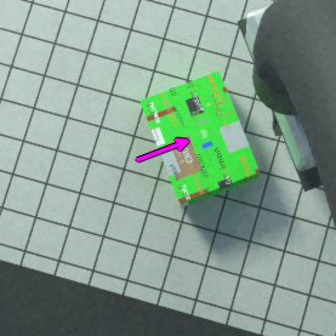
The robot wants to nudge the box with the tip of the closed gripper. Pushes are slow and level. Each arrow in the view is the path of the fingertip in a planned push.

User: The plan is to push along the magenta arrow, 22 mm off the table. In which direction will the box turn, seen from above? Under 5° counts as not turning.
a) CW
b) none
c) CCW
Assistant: b
